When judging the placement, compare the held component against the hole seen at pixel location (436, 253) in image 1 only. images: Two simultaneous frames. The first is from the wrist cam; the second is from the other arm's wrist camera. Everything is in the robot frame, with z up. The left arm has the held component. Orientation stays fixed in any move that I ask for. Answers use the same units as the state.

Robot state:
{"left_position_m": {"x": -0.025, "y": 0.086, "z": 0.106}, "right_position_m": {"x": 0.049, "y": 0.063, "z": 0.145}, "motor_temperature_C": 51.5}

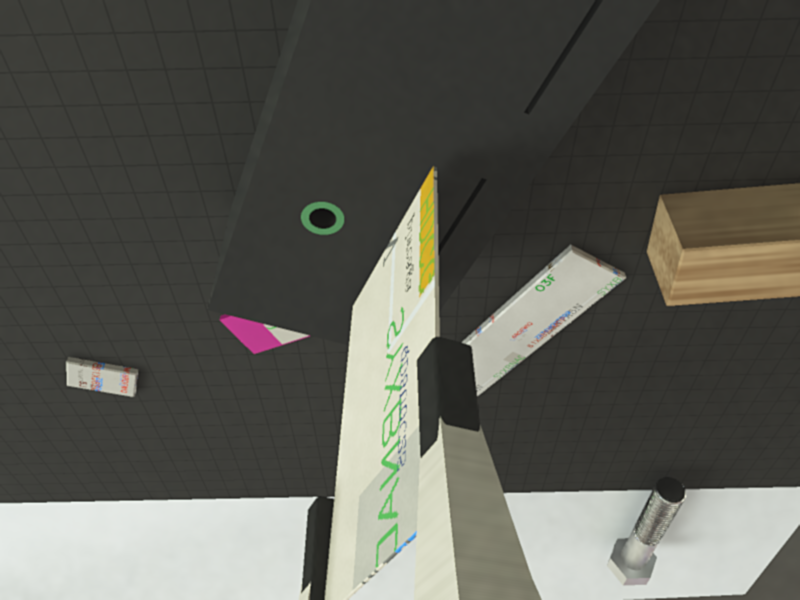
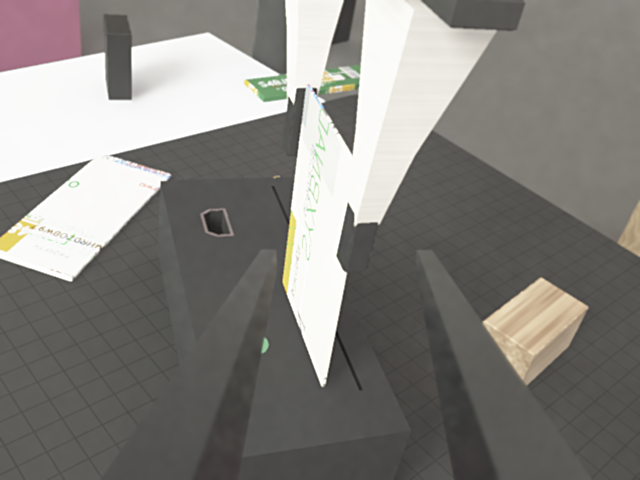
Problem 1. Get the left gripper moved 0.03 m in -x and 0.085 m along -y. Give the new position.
{"x": -0.055, "y": 0.001, "z": 0.106}
